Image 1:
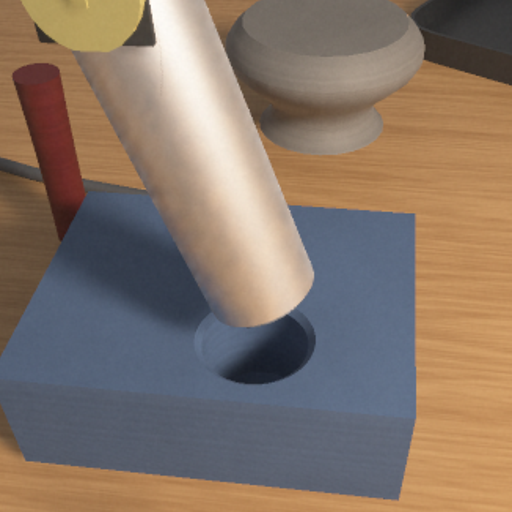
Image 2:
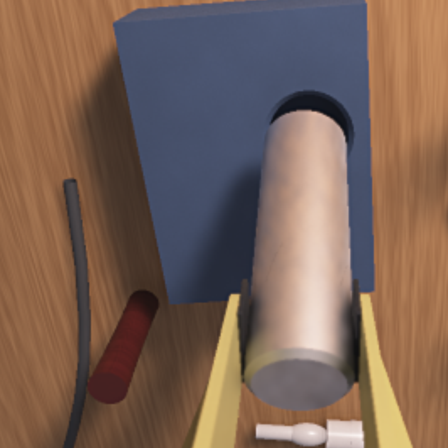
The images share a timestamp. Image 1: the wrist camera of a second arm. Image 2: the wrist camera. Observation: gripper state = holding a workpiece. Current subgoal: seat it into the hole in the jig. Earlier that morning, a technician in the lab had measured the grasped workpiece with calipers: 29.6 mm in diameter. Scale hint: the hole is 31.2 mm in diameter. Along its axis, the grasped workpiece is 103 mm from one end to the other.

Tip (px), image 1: (264, 295)
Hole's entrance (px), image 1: (254, 339)
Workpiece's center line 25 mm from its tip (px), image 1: (229, 220)
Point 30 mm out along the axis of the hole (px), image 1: (251, 256)
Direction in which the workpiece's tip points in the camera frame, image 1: [0.35, 0.70, 0.63]
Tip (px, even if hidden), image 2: (304, 141)
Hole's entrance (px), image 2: (308, 136)
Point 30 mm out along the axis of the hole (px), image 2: (308, 162)
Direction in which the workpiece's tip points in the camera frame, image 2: [0.01, -0.76, 0.65]
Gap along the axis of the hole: 0.0161 m
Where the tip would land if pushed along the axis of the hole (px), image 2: (305, 129)
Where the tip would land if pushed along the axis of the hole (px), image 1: (266, 337)
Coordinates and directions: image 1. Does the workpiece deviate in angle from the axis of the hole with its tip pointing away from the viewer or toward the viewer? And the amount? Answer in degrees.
Toward, 5.4 degrees
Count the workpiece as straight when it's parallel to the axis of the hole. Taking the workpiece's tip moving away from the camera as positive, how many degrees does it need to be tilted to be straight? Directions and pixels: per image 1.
5.4°
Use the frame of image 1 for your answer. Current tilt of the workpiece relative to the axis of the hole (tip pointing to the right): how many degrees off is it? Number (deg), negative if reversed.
19.7
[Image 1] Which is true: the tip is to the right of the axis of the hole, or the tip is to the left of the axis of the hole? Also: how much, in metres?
Right, 0.0032 m
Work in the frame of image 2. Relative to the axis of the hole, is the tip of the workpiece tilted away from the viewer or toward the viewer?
Toward
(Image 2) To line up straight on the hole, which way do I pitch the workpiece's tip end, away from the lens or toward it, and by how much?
Away from the lens, 20.4°
